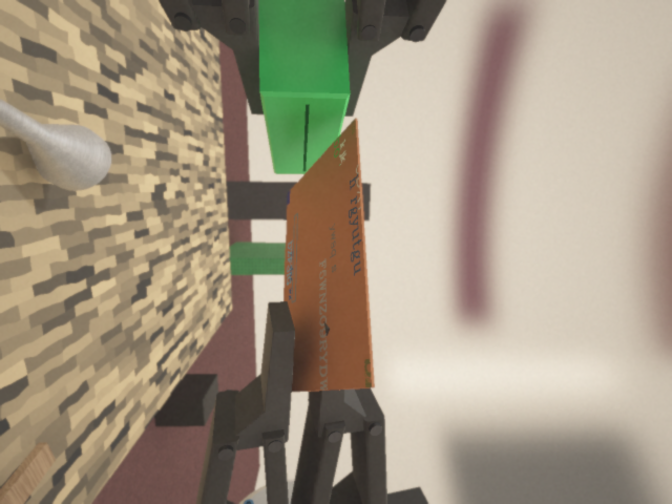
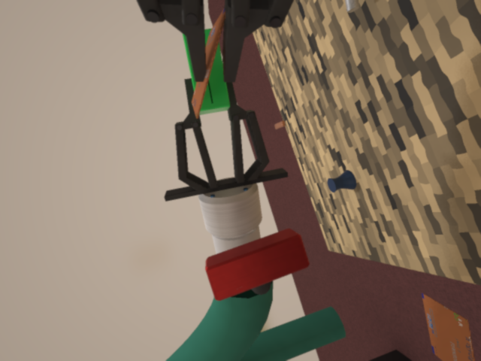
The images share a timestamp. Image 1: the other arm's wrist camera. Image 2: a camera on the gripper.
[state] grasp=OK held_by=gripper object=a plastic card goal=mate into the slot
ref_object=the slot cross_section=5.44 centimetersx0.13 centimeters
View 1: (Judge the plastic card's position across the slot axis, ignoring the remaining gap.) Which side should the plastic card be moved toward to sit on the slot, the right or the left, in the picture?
left

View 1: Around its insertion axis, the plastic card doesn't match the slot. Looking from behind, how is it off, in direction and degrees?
Clockwise by 27°

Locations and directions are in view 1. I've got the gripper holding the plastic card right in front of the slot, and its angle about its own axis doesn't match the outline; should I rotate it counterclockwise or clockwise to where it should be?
Rotate it 27° counterclockwise.

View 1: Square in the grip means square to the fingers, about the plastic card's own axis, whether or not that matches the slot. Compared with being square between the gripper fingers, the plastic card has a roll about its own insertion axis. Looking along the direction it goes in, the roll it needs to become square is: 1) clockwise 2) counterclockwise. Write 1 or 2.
2

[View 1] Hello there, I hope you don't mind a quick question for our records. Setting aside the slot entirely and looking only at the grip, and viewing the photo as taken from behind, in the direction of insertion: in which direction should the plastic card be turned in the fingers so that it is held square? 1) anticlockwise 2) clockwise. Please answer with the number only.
1

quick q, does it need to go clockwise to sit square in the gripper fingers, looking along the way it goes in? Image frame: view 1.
no

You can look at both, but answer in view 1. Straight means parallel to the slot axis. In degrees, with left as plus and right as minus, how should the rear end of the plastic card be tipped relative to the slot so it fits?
-2°

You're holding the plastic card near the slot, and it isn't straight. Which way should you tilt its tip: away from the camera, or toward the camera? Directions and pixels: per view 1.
toward
